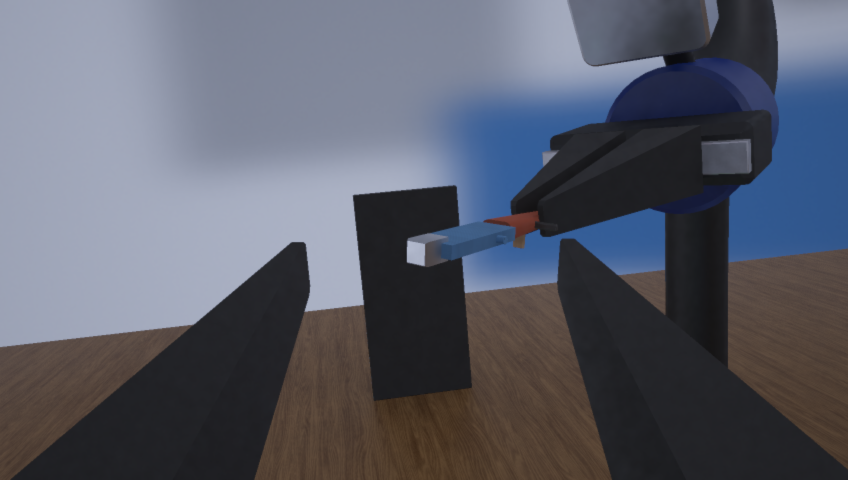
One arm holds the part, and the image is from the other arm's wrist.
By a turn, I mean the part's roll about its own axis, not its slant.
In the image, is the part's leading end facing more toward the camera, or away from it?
Toward

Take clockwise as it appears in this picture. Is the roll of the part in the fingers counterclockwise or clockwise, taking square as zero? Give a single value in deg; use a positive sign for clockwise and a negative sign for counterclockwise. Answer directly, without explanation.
7
